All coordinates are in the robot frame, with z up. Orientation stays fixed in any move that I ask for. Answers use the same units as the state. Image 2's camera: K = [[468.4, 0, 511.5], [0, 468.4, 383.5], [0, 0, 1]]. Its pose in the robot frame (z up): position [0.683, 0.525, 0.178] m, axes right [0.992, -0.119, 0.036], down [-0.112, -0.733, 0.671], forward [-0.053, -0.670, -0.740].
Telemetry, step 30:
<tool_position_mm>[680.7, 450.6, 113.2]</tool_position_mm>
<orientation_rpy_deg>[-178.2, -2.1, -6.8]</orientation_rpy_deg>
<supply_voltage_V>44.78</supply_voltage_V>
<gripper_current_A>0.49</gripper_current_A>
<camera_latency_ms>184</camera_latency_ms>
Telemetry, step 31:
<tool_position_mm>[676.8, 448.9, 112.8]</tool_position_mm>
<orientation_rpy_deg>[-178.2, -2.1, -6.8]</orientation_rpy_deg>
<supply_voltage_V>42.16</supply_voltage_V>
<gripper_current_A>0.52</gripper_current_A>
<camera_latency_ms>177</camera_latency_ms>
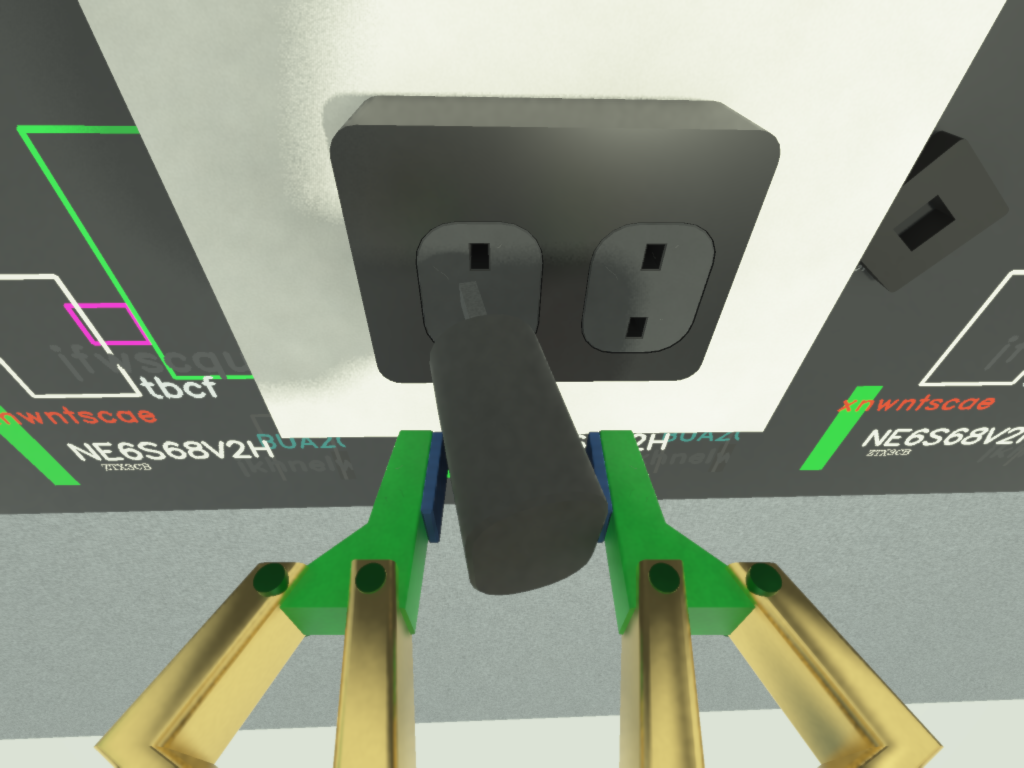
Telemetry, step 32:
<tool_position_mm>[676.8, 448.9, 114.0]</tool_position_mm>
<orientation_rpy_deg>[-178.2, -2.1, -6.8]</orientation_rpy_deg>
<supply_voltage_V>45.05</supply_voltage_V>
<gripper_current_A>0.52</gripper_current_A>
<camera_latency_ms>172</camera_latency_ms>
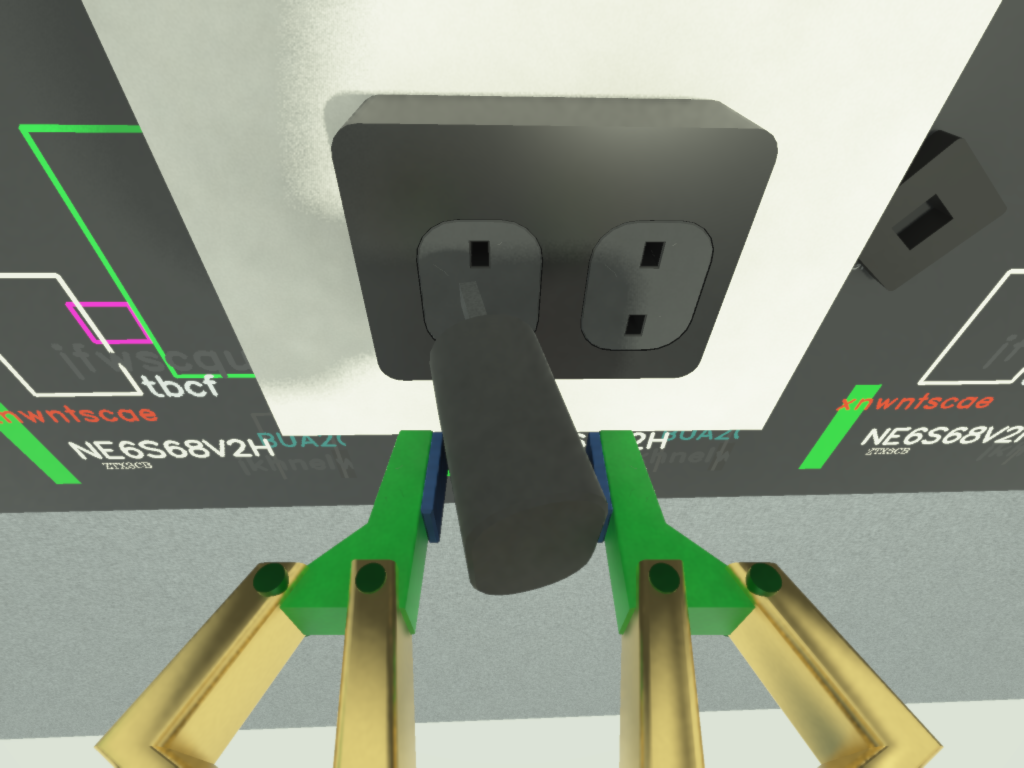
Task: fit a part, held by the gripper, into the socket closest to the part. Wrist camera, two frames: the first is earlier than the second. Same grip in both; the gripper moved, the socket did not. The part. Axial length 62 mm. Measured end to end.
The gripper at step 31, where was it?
[676.8, 448.9, 112.8]
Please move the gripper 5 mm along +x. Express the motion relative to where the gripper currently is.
[5.0, 0.0, 0.0]
